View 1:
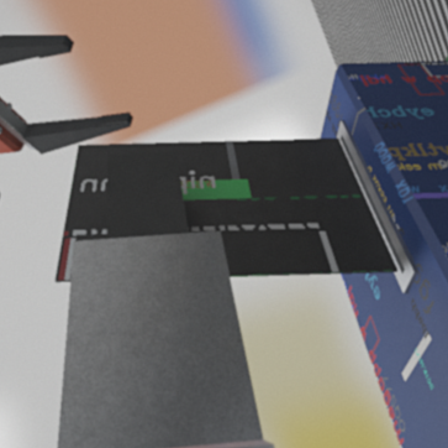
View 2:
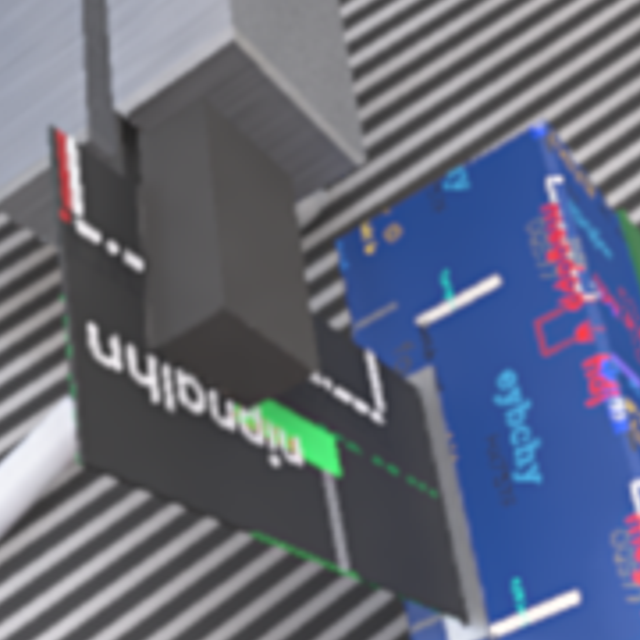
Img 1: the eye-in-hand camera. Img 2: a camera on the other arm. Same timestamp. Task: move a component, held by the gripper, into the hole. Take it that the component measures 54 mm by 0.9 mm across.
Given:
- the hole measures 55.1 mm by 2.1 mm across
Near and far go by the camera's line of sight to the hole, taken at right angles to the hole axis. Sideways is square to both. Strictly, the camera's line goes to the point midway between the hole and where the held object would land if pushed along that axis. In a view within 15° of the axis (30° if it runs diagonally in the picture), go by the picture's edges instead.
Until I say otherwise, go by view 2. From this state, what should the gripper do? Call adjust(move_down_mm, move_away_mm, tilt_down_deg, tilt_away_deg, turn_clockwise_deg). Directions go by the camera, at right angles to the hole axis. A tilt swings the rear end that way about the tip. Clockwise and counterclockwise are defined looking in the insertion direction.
adjust(0.3, 0.3, 0, 0, 0)
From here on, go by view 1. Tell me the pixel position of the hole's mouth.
(368, 194)
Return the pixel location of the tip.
(364, 195)
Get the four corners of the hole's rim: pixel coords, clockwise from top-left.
(342, 134), (404, 268), (401, 273), (340, 139)
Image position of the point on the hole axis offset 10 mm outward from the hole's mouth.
(333, 195)
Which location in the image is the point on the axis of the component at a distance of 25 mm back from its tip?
(278, 198)
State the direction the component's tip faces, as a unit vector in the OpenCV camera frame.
[1.00, -0.03, 0.01]
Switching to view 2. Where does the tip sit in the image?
(439, 500)
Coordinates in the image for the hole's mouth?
(440, 502)
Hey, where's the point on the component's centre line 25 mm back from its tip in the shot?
(360, 454)
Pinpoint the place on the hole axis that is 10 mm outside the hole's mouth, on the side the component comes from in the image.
(410, 485)
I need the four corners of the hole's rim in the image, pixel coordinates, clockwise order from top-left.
(412, 391), (420, 386), (470, 623), (461, 627)
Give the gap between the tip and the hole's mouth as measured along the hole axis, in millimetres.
1.0 mm
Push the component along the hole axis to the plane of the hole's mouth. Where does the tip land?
(441, 501)
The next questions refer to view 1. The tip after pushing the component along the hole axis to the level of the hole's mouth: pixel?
(367, 195)
